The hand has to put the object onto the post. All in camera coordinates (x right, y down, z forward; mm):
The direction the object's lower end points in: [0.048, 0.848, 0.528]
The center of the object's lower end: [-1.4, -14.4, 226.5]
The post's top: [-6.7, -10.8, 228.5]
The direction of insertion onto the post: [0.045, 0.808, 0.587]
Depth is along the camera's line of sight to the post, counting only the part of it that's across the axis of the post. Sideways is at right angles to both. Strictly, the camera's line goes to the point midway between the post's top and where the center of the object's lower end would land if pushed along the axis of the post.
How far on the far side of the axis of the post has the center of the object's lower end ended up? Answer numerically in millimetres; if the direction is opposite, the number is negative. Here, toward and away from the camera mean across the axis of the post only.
0
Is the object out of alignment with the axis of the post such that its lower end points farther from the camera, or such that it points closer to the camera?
closer
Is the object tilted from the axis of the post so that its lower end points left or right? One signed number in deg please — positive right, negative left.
0
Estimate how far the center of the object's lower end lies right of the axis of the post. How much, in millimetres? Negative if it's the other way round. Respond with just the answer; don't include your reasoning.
6
